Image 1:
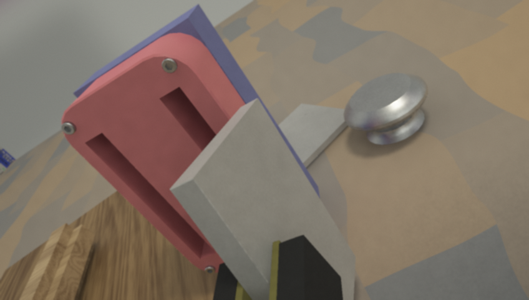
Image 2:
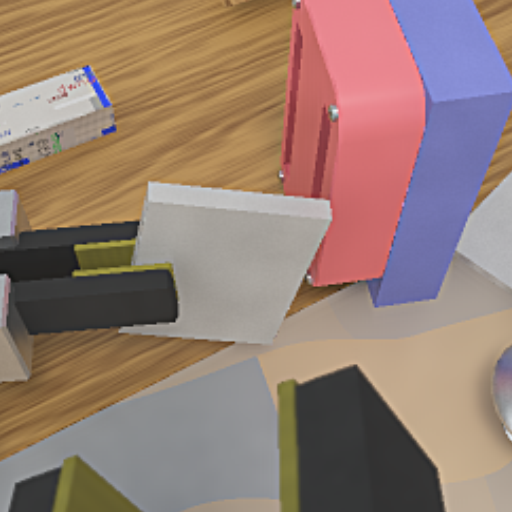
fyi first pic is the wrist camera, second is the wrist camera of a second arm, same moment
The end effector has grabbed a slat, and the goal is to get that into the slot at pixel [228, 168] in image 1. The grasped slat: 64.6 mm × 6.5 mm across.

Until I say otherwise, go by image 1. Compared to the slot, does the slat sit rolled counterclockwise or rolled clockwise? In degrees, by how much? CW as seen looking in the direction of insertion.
counterclockwise, 2°
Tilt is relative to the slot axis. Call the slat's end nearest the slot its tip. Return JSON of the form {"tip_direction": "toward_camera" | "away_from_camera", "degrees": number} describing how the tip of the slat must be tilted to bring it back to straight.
{"tip_direction": "toward_camera", "degrees": 6}
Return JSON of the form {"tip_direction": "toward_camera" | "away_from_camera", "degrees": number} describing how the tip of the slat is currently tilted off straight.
{"tip_direction": "away_from_camera", "degrees": 6}
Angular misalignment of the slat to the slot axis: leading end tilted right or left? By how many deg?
right, 13°
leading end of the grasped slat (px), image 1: [301, 186]
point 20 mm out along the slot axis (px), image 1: [222, 206]
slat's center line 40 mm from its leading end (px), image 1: [274, 275]
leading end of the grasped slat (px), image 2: [297, 279]
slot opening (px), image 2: [316, 189]
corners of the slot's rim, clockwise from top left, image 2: [323, 102], [331, 125], [310, 261], [304, 241]
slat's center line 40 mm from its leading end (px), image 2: [159, 266]
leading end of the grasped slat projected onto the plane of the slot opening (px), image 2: [329, 274]
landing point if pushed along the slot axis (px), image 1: [299, 169]
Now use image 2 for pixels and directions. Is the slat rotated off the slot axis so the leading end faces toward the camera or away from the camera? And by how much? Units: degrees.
away, 5°
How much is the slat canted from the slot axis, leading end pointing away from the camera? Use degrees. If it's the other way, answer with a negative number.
5
